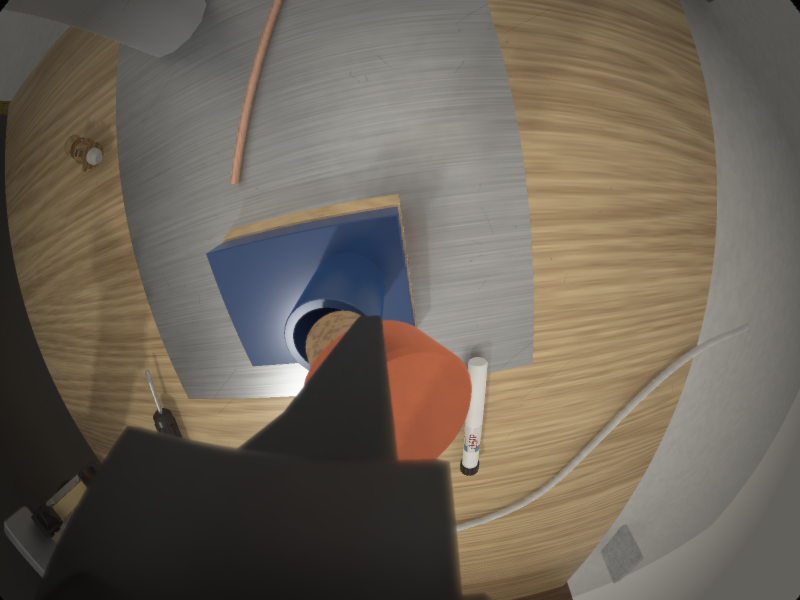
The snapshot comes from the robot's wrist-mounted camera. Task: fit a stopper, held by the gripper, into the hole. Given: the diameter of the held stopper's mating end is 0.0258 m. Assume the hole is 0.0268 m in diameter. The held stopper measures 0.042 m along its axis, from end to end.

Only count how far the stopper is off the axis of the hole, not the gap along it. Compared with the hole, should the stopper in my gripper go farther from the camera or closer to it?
It should go farther from the camera.
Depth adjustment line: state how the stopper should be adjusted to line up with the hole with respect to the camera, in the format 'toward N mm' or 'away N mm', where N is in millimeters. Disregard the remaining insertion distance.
away 4.4 mm
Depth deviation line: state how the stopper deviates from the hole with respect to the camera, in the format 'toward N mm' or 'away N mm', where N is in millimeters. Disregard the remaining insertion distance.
toward 4.4 mm
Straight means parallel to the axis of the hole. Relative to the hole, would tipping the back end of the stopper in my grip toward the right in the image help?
No
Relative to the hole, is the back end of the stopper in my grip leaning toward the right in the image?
Yes
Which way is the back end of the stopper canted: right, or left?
It's canted right.
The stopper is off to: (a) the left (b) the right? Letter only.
b
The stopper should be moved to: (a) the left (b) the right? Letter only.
a
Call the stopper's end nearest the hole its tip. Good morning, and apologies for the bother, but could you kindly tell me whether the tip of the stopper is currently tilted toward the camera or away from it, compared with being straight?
Away
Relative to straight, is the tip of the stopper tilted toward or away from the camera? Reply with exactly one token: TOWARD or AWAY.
AWAY
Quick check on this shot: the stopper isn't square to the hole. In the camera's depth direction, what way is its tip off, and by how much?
Away from the camera, 18°
